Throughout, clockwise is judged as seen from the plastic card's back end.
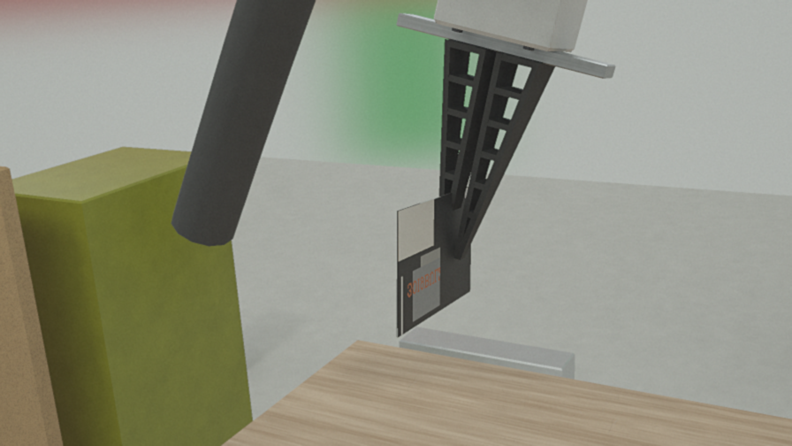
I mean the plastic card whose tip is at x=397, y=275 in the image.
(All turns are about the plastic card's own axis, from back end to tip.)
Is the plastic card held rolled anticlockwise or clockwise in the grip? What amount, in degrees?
14° clockwise
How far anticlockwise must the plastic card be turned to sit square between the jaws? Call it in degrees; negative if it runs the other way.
14
